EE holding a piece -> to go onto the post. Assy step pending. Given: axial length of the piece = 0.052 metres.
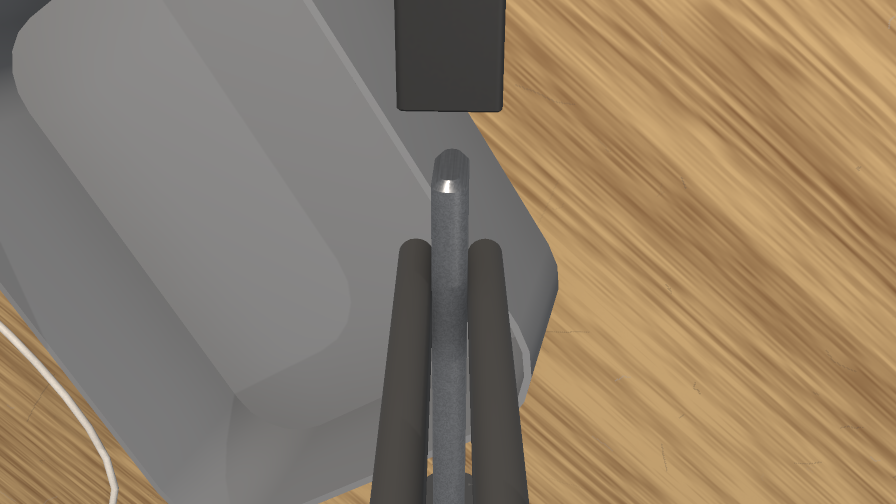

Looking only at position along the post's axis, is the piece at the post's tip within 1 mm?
No
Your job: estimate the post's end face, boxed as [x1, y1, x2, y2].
[440, 148, 460, 180]
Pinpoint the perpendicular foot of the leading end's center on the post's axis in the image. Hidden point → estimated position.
(451, 102)
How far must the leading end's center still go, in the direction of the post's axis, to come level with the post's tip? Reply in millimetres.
9 mm
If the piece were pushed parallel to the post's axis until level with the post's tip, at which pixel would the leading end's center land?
(452, 145)
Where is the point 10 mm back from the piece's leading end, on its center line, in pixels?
(452, 17)
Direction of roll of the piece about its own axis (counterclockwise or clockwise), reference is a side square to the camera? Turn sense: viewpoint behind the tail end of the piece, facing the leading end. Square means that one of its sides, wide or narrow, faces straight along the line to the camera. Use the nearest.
Clockwise
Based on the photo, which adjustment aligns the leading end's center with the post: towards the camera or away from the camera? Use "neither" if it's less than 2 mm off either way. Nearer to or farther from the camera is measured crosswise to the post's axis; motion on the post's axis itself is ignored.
Towards
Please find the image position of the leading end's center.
(452, 86)
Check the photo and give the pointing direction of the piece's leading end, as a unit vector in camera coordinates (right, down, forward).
[0.00, 0.89, 0.45]
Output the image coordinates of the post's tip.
(450, 163)
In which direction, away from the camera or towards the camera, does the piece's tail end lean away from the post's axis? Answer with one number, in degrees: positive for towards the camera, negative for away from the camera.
0
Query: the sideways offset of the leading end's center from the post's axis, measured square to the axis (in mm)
7
